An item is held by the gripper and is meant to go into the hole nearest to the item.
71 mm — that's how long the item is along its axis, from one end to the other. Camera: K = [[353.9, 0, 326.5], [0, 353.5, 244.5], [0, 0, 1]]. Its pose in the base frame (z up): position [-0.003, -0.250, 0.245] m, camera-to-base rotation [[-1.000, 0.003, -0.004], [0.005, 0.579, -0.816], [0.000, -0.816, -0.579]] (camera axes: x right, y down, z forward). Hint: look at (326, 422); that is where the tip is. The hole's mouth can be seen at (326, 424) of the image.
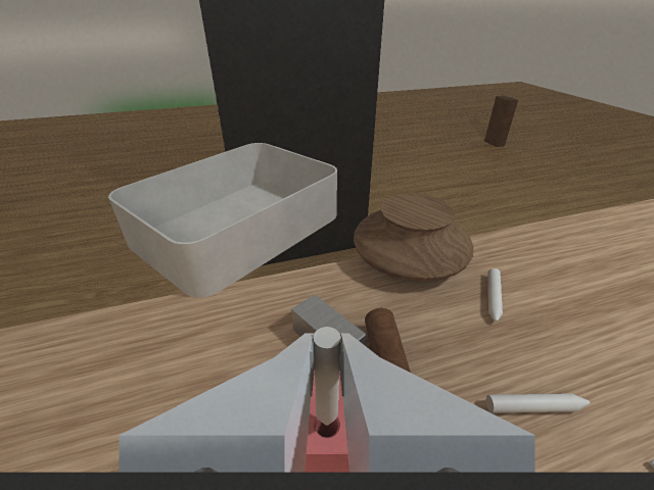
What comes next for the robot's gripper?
It's lined up and straight, so push it straight in.
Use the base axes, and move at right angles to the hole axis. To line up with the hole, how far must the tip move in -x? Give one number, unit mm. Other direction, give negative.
-0.1
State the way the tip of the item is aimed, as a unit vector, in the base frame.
[0.00, 0.00, -1.00]
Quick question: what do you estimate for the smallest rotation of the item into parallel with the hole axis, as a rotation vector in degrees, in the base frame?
[0, 0, 0]
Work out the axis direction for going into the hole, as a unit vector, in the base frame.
[0.00, 0.00, -1.00]
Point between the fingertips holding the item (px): (326, 351)
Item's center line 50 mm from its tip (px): (326, 367)
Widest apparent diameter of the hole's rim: 23 px
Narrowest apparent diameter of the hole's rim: 22 px
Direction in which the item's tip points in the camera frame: [0.00, 0.81, 0.58]
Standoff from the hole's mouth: 1.9 mm
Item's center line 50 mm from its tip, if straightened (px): (326, 366)
